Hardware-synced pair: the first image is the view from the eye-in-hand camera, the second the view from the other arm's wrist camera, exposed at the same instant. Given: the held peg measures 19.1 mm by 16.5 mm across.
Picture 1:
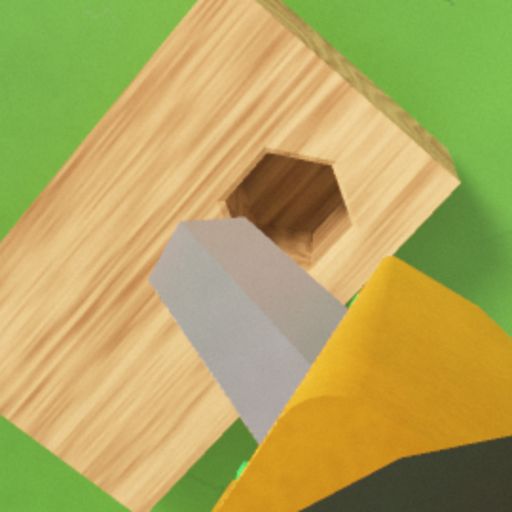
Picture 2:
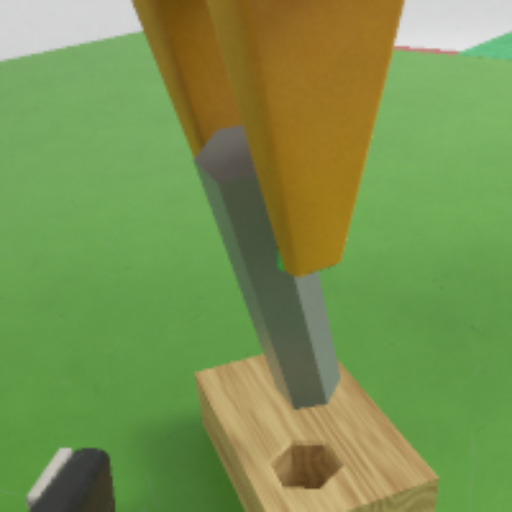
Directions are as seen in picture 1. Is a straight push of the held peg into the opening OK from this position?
Not yet. Tilt the held peg's back end 19° to the left and 6° further from the camera, pivoting on its leading end. Roll it 9° clockwise, as seen from its back end. Shift the held peg 9.2 mm to the right and 4.9 mm nearer to the camera. Then push it straight in.
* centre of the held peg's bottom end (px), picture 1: (212, 274)
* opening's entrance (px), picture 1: (288, 214)
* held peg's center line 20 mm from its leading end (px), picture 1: (251, 318)
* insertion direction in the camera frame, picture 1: [0.01, -0.35, 0.94]
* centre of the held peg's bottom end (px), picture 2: (308, 383)
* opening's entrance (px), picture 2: (304, 463)
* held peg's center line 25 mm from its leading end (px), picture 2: (292, 330)
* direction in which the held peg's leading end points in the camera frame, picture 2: [0.17, 0.57, 0.80]
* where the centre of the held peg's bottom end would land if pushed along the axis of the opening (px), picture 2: (311, 440)
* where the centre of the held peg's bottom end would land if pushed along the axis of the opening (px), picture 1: (226, 229)
